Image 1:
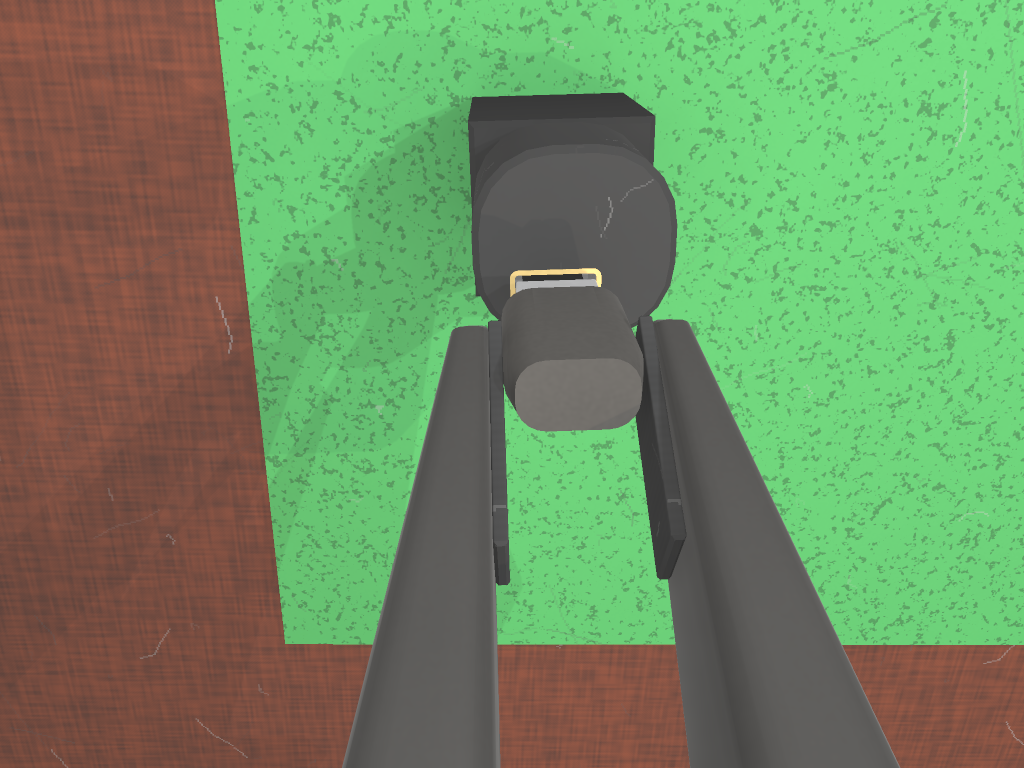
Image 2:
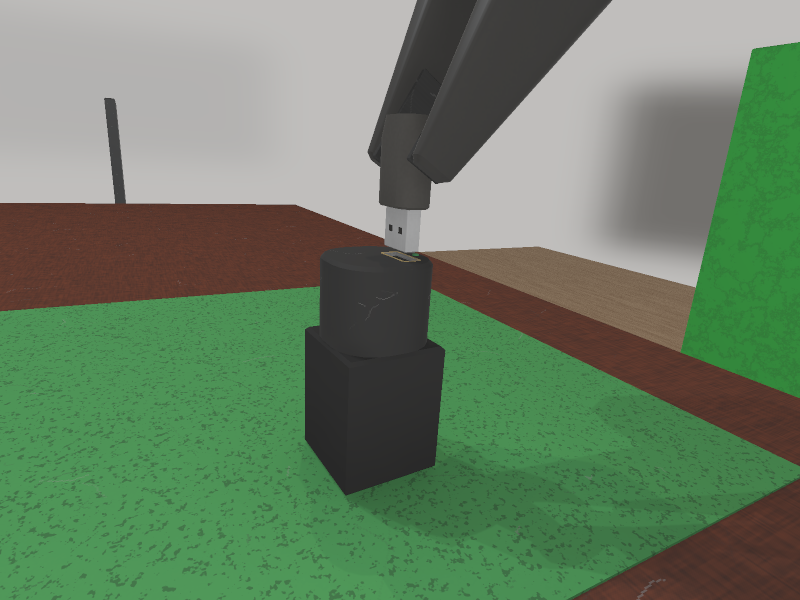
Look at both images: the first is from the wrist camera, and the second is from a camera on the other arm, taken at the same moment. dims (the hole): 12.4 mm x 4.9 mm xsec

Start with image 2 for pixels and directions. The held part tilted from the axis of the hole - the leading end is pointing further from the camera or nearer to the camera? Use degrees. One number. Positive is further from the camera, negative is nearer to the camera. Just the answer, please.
0
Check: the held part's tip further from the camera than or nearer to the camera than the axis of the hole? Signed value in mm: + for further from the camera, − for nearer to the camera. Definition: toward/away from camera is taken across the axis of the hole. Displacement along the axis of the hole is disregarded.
0
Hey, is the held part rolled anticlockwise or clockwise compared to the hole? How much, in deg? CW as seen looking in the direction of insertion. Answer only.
0 degrees
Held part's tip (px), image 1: (556, 294)
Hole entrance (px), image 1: (555, 289)
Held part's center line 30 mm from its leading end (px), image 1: (573, 373)
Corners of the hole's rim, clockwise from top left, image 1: (514, 275), (596, 273), (595, 303), (515, 306)
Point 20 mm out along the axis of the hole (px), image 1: (566, 336)
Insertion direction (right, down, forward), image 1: [-0.02, -0.41, 0.91]
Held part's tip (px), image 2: (400, 248)
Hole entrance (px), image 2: (400, 256)
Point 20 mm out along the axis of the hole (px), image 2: (404, 186)
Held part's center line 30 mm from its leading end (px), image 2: (407, 139)
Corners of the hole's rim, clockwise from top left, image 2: (382, 252), (396, 252), (419, 260), (404, 261)
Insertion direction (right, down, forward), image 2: [-0.06, 0.96, 0.28]
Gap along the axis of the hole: 2 mm
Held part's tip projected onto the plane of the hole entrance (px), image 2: (400, 256)
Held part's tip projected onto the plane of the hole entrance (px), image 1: (555, 289)
